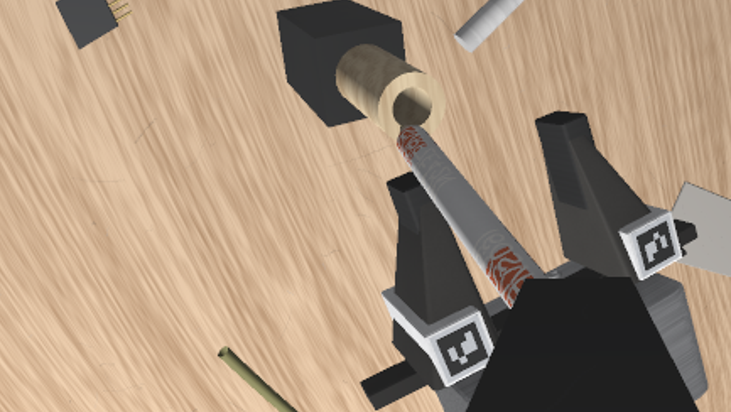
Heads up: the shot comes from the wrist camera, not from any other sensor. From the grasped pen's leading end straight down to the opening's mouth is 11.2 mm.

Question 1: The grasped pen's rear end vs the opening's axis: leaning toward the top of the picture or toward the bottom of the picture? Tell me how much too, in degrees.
Down, 3.7°

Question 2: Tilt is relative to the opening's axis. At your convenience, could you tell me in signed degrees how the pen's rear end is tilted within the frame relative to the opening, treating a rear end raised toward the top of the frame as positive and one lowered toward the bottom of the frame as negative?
-3.7°

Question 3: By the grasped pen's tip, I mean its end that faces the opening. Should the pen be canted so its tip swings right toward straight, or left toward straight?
Left

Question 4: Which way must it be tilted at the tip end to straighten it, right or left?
left

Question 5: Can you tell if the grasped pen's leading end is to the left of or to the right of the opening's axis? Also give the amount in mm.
Left, 7.5 mm

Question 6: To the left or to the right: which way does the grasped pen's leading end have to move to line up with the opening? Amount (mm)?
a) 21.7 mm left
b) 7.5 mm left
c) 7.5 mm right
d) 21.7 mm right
c

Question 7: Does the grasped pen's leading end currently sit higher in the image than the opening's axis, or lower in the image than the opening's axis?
Lower

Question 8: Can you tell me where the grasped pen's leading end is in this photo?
(402, 126)

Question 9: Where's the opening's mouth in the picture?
(412, 107)

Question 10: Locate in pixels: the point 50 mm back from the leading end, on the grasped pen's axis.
(461, 206)

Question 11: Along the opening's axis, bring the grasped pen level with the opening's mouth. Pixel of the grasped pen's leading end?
(388, 116)

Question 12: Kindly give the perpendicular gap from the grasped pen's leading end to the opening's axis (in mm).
7.6 mm
